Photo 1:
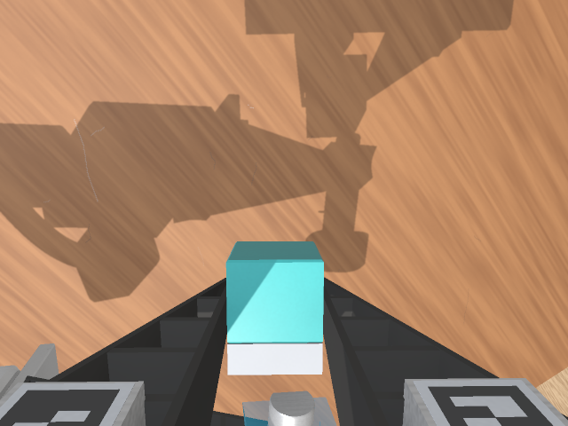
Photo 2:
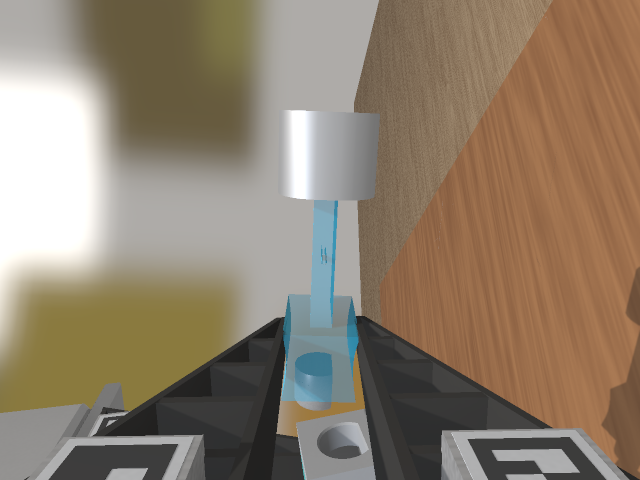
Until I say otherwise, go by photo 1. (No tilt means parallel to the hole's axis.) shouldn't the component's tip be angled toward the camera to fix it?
no
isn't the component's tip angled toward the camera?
yes
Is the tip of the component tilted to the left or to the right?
The tip is tilted to the right.
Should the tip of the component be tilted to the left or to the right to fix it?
The tip should be tilted to the left.
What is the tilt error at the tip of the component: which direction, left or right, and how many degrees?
Right, 4°
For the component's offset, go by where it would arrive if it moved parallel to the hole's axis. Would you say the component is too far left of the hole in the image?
No
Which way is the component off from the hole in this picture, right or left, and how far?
Right, 5 mm
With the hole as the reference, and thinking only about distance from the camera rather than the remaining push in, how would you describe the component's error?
Closer to the camera than the target
